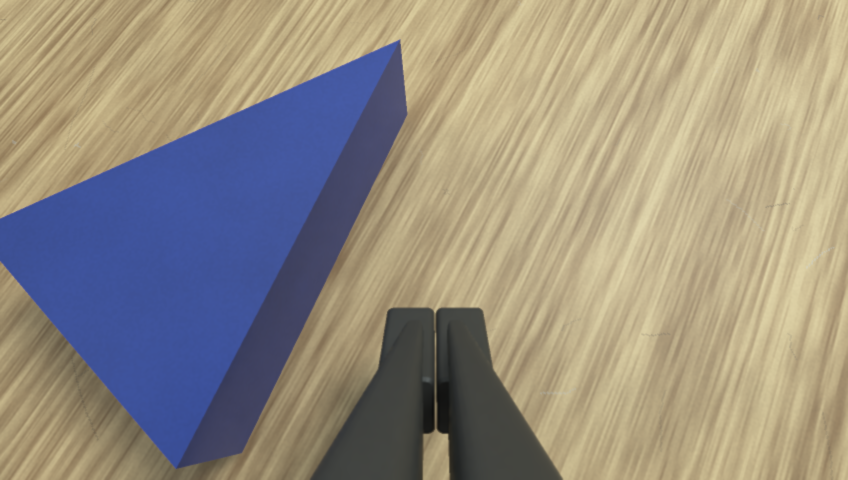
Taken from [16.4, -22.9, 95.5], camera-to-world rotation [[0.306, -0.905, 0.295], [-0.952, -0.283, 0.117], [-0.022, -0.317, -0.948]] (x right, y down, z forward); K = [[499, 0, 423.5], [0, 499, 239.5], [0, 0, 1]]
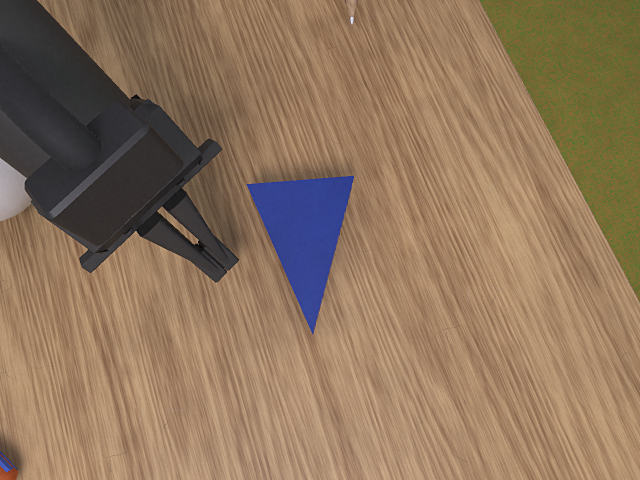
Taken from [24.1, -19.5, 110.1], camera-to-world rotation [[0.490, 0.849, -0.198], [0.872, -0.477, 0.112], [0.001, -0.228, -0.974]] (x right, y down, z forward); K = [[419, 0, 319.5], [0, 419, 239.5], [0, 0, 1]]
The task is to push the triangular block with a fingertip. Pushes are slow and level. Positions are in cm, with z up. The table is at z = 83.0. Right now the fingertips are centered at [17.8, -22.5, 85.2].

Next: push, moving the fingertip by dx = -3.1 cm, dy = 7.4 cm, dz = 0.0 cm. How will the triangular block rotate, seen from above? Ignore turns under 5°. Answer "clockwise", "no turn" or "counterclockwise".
clockwise
